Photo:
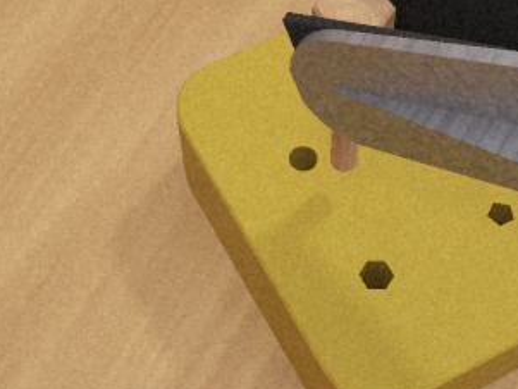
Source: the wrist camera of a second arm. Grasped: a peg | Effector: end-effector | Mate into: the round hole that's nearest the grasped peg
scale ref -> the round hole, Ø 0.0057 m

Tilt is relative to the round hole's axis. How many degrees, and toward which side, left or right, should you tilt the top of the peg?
3 degrees, right
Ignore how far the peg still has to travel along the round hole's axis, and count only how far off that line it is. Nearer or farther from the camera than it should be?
nearer
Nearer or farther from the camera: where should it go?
farther
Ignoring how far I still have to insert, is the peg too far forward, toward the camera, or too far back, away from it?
It's too far forward.
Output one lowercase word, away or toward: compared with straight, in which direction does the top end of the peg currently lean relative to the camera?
away
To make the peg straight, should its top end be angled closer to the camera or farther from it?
It should be angled closer to the camera.
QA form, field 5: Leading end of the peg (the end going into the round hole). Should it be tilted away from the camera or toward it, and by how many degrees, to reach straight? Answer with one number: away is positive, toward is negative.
5°
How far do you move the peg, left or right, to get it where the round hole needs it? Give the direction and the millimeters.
7.8 mm left
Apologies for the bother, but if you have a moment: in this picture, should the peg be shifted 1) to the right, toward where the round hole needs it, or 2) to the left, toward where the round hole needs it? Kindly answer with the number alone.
2
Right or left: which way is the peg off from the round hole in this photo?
It's off to the right.
